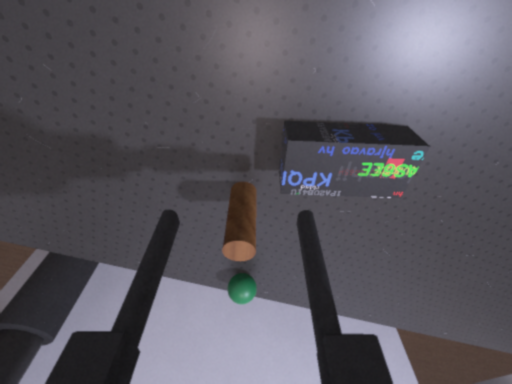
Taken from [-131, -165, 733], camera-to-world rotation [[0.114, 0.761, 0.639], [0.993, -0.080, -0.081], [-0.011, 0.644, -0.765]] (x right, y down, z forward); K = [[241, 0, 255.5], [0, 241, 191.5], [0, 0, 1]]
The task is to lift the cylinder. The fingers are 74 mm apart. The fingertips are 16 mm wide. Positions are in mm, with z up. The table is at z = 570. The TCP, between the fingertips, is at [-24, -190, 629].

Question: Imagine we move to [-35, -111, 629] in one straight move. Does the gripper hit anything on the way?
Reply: No.

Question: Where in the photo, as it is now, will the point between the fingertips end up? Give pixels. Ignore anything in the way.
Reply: [371, 195]

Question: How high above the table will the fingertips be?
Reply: 59 mm

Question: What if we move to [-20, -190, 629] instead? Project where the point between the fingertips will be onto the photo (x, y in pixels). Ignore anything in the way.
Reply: [238, 222]

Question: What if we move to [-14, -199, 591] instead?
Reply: [232, 191]

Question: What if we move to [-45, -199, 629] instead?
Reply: [216, 193]

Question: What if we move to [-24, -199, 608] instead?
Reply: [227, 197]

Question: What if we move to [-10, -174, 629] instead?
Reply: [266, 231]

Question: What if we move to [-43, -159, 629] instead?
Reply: [287, 191]
